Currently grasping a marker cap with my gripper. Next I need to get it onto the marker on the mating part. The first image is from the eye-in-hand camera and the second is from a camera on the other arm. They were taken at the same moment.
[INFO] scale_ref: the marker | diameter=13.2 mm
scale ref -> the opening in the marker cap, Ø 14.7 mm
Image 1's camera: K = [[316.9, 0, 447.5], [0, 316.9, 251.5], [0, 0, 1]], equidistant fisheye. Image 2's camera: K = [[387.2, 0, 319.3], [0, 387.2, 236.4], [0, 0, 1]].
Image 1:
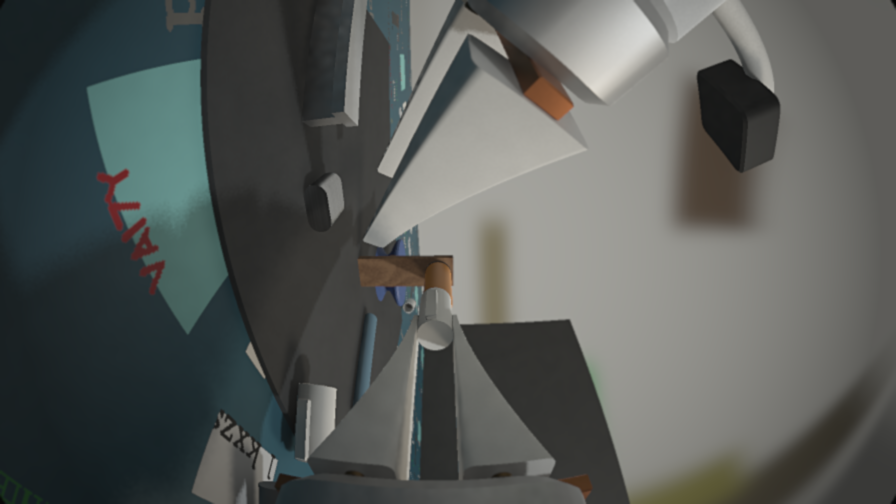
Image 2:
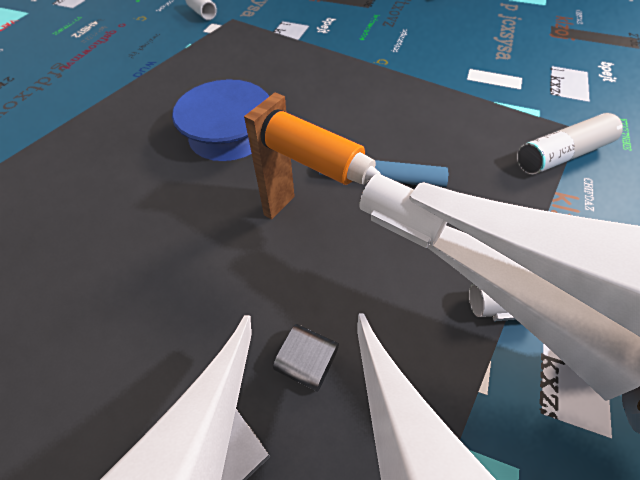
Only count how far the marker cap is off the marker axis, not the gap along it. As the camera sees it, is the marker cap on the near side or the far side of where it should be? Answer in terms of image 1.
the near side
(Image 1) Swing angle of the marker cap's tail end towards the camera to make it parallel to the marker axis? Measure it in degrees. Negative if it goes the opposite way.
0
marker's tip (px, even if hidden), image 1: (437, 314)
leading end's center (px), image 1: (435, 300)
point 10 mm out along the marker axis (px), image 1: (436, 323)
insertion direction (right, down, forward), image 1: [-0.02, -0.34, 0.94]
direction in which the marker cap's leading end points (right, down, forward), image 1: [-0.03, -0.34, 0.94]
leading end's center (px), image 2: (369, 191)
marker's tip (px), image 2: (378, 177)
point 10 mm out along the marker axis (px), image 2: (398, 186)
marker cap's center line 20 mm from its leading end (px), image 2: (411, 211)
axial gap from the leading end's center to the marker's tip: 1 mm
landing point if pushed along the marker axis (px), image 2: (367, 190)
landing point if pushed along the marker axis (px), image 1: (435, 299)
